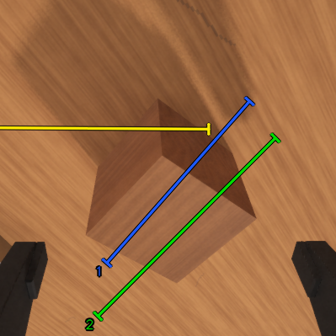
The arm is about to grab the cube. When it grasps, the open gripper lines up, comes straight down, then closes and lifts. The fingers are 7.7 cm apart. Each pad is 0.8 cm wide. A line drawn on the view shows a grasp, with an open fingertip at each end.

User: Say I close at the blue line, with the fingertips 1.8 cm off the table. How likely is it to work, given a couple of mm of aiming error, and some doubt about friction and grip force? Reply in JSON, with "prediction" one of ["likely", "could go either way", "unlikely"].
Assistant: {"prediction": "likely"}
